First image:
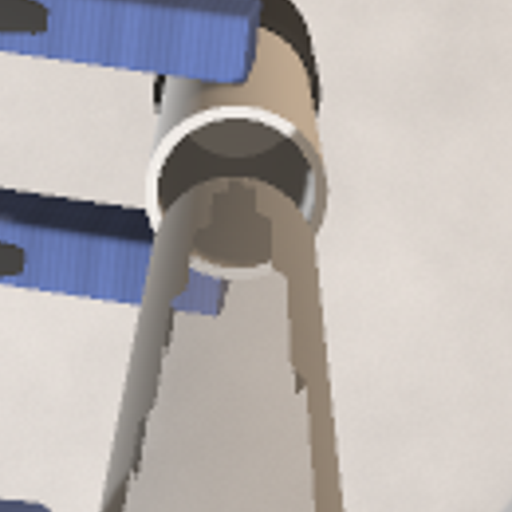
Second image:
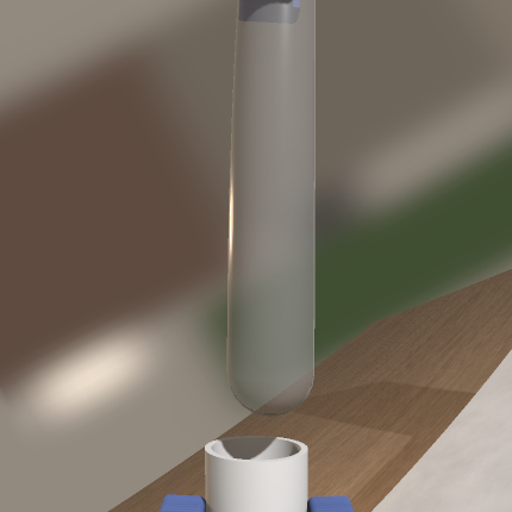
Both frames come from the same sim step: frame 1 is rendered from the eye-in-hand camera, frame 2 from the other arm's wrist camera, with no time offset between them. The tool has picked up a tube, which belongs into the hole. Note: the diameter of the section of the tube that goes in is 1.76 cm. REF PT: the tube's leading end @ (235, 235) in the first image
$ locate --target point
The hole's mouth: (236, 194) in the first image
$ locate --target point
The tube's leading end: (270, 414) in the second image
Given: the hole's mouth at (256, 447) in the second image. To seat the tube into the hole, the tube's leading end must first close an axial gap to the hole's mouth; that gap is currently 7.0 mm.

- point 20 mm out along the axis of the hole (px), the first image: (236, 243)
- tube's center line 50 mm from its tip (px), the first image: (227, 393)
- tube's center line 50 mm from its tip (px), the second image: (272, 170)
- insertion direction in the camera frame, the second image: [-0.01, 0.99, -0.13]
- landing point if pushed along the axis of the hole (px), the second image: (270, 447)
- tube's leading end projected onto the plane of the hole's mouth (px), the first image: (235, 218)

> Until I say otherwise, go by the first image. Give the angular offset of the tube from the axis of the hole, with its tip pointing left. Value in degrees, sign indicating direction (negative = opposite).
-0.7

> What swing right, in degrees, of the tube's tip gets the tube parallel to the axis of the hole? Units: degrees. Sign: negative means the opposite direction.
-0.7

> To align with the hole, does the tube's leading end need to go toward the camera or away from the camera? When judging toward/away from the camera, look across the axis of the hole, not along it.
toward

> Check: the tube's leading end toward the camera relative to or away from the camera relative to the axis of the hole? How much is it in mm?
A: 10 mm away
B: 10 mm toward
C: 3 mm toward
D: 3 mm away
D

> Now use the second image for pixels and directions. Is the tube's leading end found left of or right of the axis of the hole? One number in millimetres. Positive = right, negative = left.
+3

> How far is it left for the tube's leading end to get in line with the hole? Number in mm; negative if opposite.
+3
